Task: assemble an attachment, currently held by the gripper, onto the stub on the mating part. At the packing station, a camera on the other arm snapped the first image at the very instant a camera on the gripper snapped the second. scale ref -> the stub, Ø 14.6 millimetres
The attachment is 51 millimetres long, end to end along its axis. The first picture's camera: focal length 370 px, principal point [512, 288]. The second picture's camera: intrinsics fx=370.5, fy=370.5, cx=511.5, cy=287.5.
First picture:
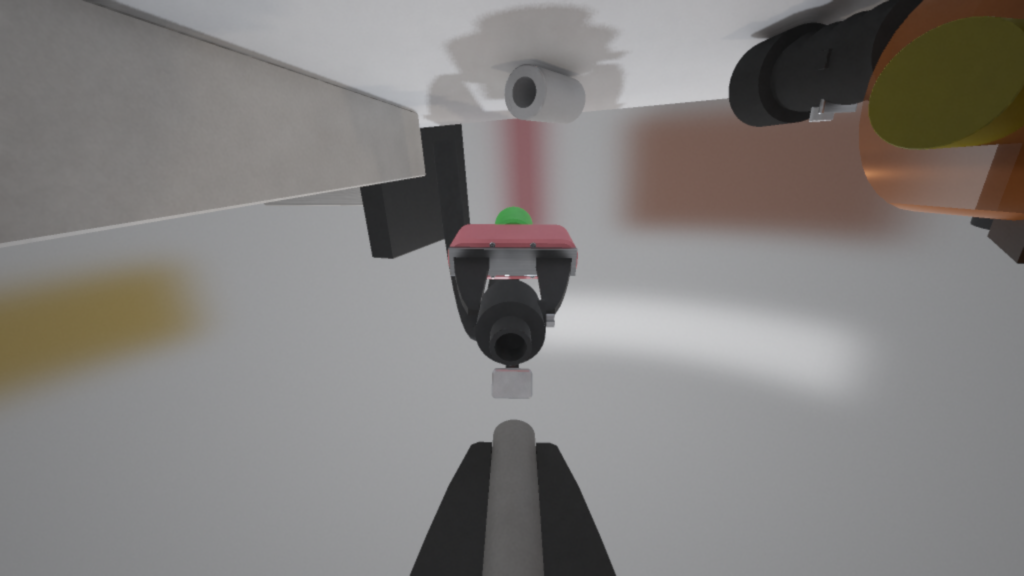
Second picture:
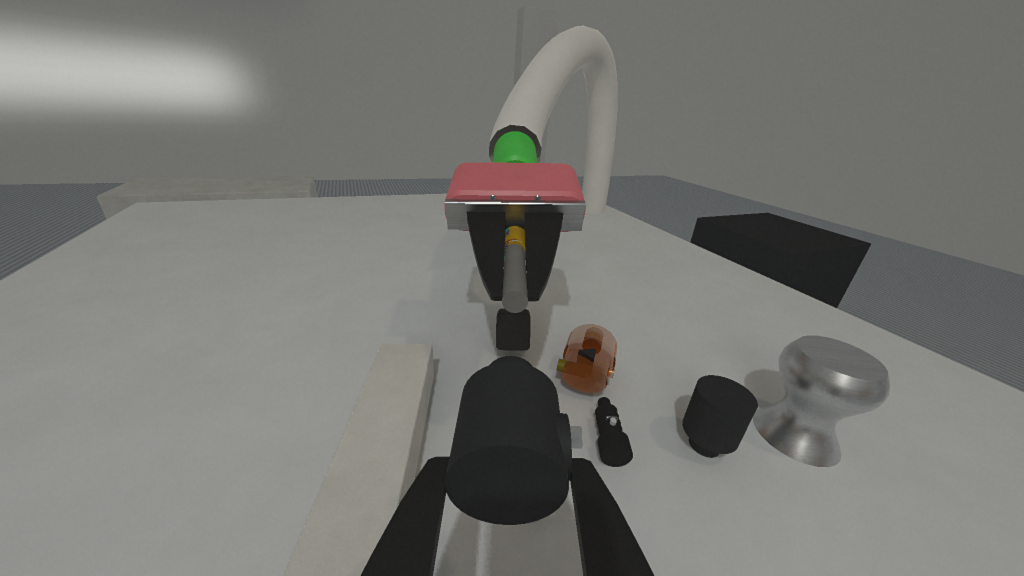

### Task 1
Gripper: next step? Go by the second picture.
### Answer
Swing the attachment's rear end 3° further from the camera, pivoting on its leading end. Move the attachment 0.2 cm to the right. Then guide it straight on.
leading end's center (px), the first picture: [510, 347]
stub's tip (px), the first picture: [514, 436]
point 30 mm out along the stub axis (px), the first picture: [514, 382]
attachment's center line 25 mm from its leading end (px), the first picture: [510, 325]
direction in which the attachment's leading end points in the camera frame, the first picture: [0.01, 0.34, -0.94]
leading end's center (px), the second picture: [510, 375]
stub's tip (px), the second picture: [515, 302]
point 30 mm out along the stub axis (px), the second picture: [515, 334]
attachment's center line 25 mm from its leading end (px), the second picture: [509, 421]
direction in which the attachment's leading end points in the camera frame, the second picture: [0.02, -0.46, 0.89]
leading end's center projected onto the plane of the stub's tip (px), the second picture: [511, 301]
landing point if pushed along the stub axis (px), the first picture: [508, 436]
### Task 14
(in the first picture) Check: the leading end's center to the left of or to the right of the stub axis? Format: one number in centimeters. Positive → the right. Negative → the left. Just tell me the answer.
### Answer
-0.2
